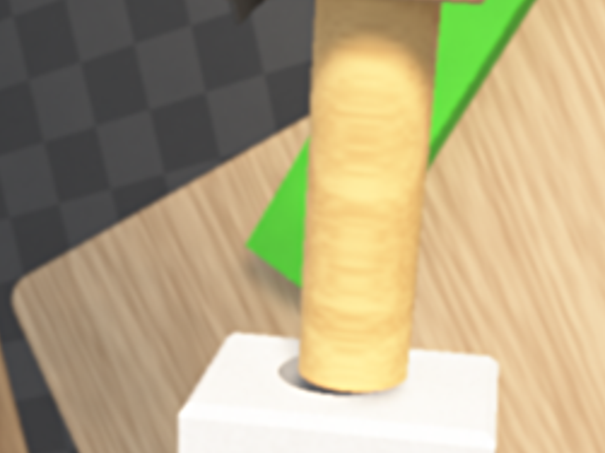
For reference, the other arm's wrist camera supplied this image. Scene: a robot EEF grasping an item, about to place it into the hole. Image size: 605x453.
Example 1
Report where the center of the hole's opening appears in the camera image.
[334, 373]
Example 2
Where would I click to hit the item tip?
[353, 371]
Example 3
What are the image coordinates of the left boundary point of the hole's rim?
[277, 370]
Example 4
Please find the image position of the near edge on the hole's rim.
[333, 395]
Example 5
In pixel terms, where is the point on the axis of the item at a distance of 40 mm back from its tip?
[375, 49]
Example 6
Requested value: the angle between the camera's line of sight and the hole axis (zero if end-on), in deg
68°
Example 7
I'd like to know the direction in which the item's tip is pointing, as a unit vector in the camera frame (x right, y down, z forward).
[-0.05, 0.90, 0.44]
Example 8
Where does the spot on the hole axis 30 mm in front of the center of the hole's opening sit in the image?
[346, 146]
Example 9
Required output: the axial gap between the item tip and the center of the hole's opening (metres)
0.0017 m
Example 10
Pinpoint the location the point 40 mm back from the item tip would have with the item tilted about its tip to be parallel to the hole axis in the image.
[372, 50]
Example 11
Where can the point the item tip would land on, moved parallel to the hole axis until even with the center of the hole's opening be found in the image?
[352, 383]
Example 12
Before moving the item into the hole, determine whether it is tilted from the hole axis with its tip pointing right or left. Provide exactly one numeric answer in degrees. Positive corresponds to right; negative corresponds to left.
-1
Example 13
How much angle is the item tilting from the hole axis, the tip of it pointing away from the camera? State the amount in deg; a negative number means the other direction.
-2
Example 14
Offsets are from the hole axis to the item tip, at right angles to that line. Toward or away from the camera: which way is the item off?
Toward the camera
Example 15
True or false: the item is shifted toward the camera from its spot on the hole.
True
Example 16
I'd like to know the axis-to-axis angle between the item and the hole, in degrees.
2°
